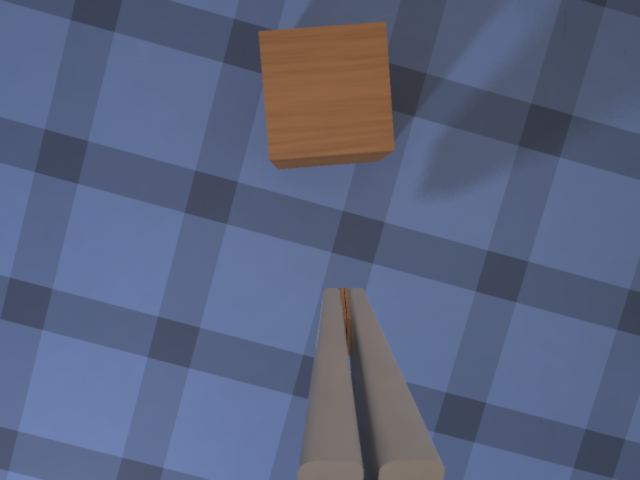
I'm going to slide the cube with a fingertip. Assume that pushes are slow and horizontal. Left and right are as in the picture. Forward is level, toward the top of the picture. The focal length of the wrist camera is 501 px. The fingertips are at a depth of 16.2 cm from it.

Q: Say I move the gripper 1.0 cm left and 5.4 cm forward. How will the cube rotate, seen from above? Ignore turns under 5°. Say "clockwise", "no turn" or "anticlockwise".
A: clockwise

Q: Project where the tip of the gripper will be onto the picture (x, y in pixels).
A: [313, 136]

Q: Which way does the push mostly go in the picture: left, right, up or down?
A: up

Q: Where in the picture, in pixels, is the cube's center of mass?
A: [325, 104]

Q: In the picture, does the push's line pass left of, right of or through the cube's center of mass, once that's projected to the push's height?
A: Left of it
